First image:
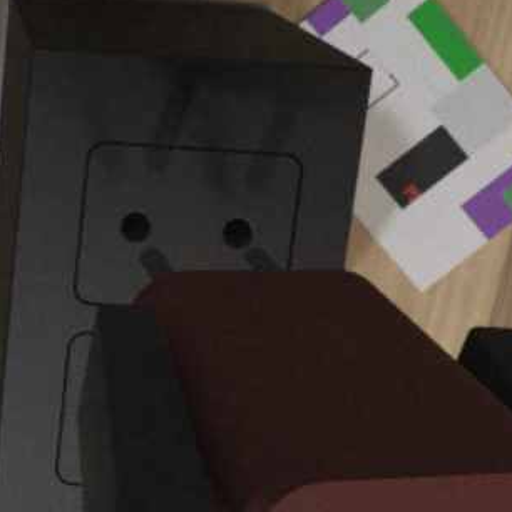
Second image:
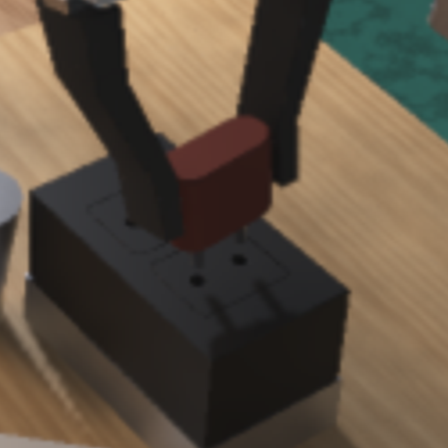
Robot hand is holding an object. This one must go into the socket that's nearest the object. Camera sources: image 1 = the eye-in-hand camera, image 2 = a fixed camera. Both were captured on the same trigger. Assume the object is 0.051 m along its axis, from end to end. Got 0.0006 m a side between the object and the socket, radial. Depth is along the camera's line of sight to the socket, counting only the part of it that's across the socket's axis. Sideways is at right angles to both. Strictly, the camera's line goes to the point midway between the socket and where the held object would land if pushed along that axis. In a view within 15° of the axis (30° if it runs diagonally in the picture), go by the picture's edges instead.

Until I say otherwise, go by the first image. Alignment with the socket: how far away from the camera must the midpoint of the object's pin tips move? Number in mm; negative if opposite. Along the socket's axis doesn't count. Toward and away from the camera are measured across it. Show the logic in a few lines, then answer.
The first image: tip at (202, 257), socket at (187, 230)
The second image: tip at (219, 252), socket at (219, 270)
Let g be the gap along the axis, d the offset away from the first image's camera, and s the offset to the right in the first image
s ≈ -0.2 mm
In the first image it looks 4.7 mm out along the axis: 0.57 g + 0.82 d = 4.7
In the second image it looks -0.2 mm across the axis (right is positive): -0.98 d - 0.21 s = -0.2
Solving: g = 7.9 mm, d = 0.2 mm
Answer: -0.2
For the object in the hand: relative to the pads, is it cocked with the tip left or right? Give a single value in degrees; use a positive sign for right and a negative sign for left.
-6
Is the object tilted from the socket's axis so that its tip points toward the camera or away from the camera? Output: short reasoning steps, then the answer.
Tip at (202, 257)
30 mm back along its center line: (305, 392)
If it were straight, that would be at (281, 391)
The difference has a component of 13.2 px away from the camera
At about 6.84 px/mm, that's 13.2 / 6.84 = 1.9 mm
Its rear end leans asin(1.9 / 30) = 4° that way, so its tip points toward the camera
Answer: toward
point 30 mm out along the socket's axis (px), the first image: (256, 346)
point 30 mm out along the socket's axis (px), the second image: (224, 205)
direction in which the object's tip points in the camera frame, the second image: [0.13, 0.78, 0.61]
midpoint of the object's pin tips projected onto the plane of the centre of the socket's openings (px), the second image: (218, 269)
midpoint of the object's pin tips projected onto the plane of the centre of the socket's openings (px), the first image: (187, 231)
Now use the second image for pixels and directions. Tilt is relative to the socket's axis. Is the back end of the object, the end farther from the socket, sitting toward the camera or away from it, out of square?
Toward the camera
